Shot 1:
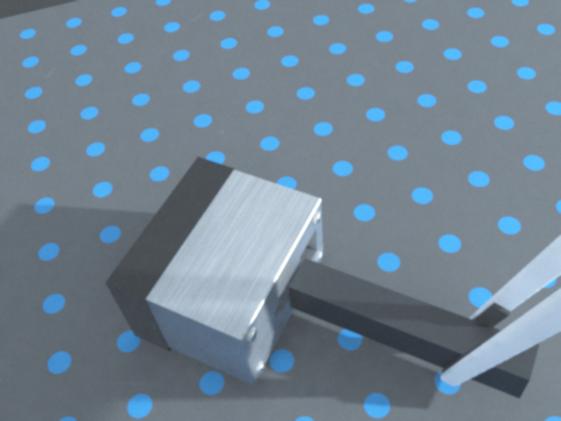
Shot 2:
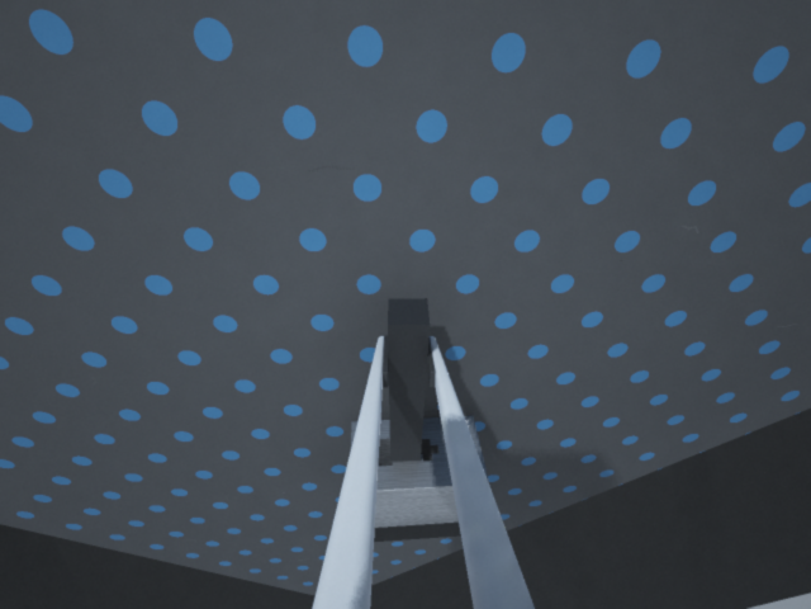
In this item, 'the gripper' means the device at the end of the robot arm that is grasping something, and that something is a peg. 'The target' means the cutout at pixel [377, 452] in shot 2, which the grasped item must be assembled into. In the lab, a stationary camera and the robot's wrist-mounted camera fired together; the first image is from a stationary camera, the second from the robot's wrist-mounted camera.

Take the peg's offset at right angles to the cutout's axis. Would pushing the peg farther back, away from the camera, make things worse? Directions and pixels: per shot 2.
Yes

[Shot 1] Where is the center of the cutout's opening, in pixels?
(308, 253)

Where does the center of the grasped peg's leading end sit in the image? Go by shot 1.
(297, 282)

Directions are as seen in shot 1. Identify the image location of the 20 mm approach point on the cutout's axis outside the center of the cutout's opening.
(355, 270)

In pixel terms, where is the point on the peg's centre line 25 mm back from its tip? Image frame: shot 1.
(357, 305)

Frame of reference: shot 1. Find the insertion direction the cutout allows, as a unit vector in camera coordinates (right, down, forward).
[-0.89, -0.31, 0.32]

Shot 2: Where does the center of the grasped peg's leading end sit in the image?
(405, 447)

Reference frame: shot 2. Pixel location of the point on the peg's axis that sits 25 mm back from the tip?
(405, 417)

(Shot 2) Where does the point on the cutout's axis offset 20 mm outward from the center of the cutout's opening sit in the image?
(376, 429)

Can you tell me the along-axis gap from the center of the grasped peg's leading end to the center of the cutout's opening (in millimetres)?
2 mm

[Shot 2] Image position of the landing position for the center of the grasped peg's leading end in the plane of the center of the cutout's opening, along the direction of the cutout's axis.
(405, 449)

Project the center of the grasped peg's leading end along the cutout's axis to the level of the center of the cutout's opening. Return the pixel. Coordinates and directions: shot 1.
(294, 281)
